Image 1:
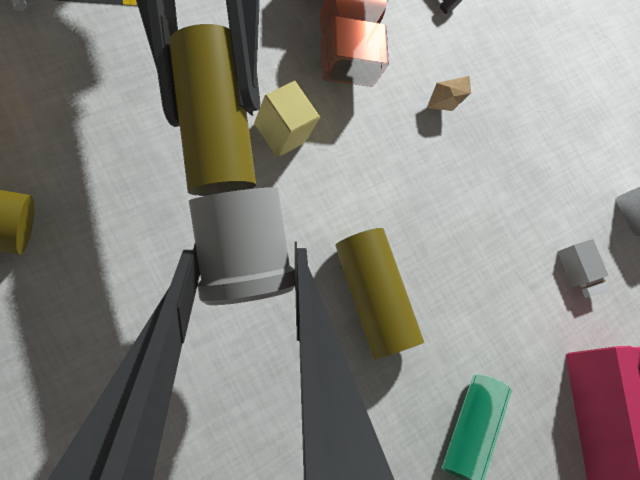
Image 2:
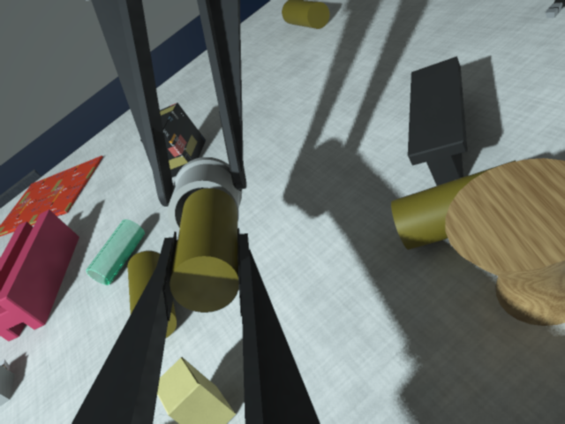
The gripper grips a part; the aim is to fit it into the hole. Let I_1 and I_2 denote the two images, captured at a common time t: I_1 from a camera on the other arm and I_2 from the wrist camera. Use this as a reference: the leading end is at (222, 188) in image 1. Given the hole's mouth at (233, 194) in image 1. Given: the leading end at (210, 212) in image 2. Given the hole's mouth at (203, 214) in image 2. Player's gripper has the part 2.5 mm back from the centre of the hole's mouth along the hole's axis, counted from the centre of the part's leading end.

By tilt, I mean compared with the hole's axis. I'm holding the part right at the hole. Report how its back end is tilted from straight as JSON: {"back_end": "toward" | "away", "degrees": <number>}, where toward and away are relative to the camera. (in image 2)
{"back_end": "away", "degrees": 6}

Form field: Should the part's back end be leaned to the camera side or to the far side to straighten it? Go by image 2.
The back end should be leaned 6° to the camera side.

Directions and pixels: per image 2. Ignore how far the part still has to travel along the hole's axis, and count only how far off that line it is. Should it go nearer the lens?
No

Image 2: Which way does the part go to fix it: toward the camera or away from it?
Away from the camera, 2.4 mm.

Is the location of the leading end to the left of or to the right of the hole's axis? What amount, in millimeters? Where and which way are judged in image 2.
2.8 mm right

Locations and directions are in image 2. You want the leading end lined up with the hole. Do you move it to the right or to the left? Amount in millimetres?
2.8 mm left

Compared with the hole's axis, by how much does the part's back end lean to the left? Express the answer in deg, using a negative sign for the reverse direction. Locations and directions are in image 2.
-2
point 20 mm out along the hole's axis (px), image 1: (224, 137)
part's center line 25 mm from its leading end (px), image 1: (213, 118)
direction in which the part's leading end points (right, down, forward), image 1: [0.14, 0.99, -0.09]
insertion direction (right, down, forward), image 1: [0.15, 0.99, 0.03]
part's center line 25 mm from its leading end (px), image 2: (208, 242)
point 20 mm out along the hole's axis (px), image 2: (200, 232)
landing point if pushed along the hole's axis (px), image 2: (210, 210)
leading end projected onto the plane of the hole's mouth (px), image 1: (223, 195)

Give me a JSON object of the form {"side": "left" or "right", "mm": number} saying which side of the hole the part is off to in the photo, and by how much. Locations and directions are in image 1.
{"side": "left", "mm": 3.6}
